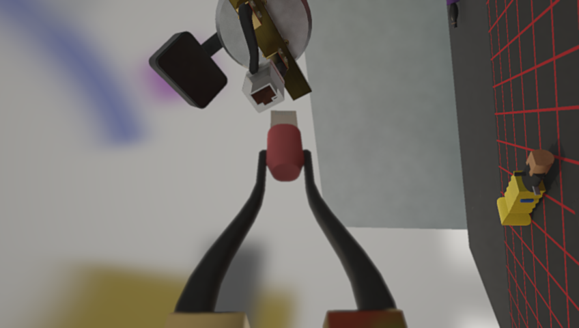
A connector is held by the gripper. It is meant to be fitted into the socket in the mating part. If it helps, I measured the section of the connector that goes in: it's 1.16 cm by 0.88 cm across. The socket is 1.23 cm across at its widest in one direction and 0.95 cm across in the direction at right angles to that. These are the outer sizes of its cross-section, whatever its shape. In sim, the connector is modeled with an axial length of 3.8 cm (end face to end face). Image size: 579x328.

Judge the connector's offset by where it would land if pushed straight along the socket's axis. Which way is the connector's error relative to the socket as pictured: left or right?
Right

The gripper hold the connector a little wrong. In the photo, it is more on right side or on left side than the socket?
Right side

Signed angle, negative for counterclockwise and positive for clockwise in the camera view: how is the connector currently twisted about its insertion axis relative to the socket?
31°

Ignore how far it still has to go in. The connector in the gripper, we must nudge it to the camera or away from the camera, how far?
Away from the camera, 4.4 mm.

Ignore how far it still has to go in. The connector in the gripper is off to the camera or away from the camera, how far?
To the camera, 4.4 mm.
